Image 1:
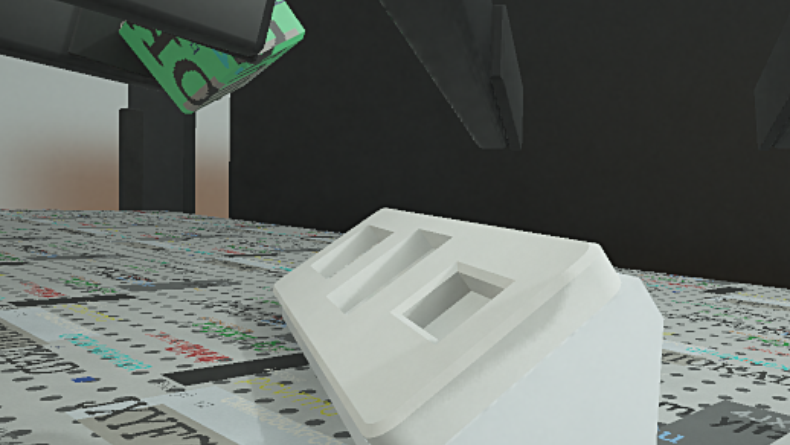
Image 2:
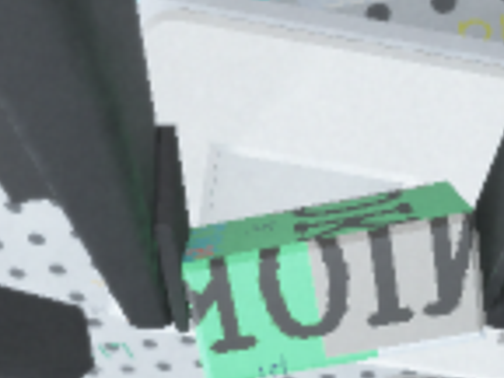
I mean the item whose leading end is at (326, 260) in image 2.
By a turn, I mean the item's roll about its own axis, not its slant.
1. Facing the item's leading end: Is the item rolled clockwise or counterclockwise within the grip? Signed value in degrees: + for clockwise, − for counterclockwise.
10
